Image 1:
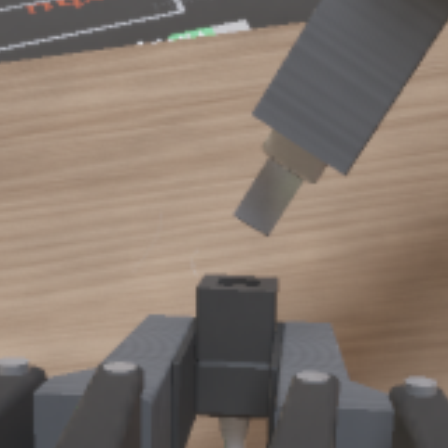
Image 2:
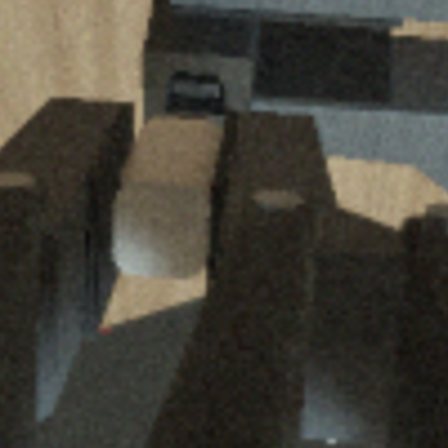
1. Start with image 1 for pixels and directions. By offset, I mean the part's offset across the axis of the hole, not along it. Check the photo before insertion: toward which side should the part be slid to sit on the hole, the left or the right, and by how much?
The left, 2 mm
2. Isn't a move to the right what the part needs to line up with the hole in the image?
No
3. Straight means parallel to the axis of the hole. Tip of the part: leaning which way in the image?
Left
